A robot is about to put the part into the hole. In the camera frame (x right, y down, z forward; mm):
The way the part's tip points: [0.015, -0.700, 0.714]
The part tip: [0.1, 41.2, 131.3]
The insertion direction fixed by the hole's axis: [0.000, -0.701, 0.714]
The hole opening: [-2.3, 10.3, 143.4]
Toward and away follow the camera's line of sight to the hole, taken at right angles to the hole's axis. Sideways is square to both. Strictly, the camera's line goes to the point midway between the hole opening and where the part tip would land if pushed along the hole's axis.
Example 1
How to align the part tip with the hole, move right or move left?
Left
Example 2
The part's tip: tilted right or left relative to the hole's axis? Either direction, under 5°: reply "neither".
neither
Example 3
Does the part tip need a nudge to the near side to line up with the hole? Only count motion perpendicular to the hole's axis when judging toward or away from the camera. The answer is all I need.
Yes
